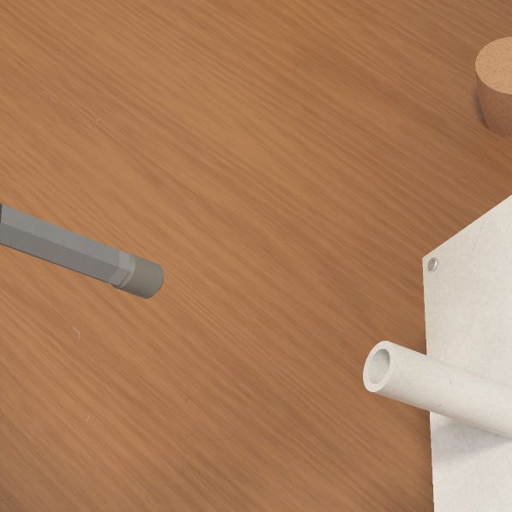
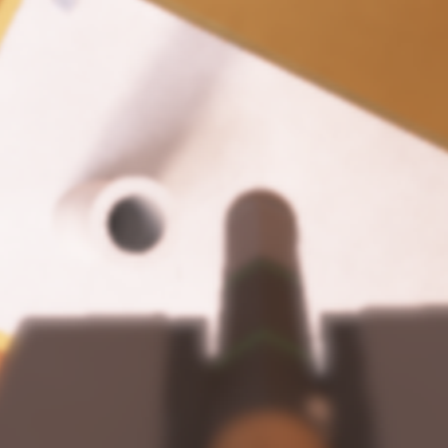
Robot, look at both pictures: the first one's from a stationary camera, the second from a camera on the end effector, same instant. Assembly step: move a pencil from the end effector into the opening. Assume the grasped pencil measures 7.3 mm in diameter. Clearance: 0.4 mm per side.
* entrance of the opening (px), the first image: [378, 366]
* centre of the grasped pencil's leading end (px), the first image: [154, 282]
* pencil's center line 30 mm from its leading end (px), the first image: [25, 233]
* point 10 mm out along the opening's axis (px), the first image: [342, 353]
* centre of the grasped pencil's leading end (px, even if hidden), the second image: [260, 222]
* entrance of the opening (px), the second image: [135, 224]
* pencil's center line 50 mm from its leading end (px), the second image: [264, 341]
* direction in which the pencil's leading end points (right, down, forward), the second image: [0.06, -0.11, 0.99]
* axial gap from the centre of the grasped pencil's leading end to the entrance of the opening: 0.0548 m
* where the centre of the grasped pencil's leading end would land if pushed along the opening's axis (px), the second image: [160, 218]
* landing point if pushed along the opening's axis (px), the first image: [373, 359]
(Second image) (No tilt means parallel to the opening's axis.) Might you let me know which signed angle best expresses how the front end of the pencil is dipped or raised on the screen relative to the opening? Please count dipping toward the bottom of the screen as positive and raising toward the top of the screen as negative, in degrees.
-8.7°
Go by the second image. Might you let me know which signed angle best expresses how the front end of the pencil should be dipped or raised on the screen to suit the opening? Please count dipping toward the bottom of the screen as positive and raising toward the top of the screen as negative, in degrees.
+8.7°
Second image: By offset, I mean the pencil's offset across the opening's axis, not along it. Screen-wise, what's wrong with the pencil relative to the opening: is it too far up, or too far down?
It's too far up on the screen.
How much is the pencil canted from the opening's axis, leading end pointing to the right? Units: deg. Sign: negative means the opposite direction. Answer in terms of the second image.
13.0
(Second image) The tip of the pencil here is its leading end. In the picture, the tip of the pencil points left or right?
right
